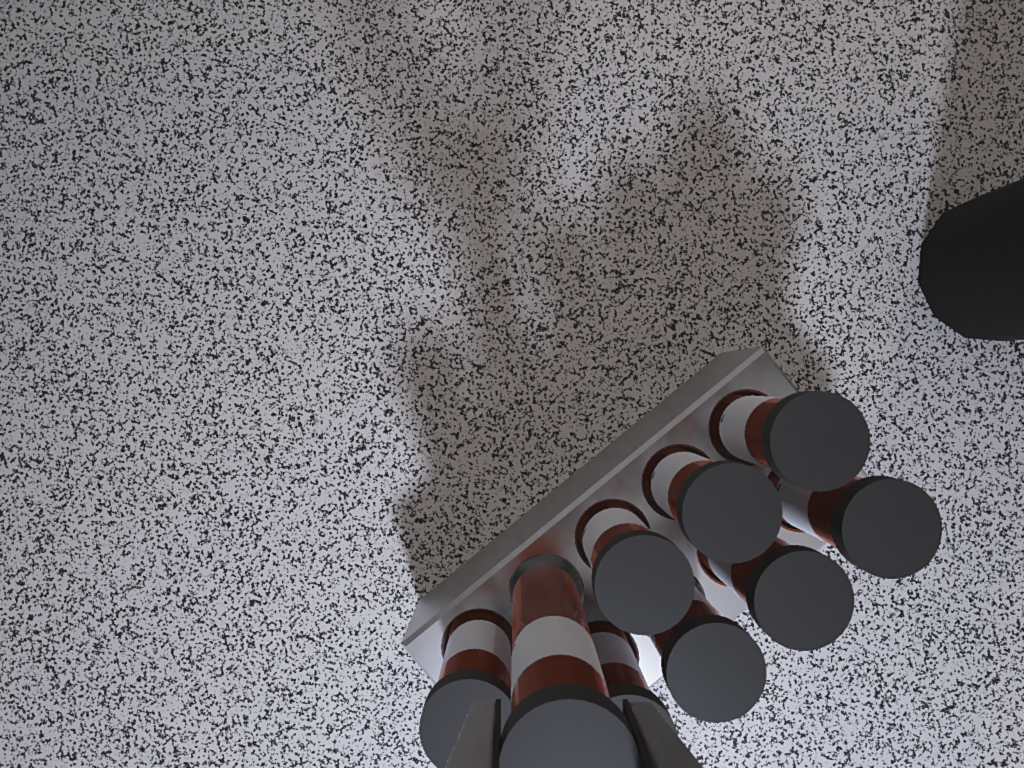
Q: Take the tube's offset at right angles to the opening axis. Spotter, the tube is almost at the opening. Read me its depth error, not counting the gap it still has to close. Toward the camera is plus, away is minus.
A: +0.9 mm
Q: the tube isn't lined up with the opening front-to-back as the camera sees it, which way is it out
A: forward, toward the camera
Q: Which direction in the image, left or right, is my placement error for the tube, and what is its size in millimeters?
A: Left, 0.7 mm
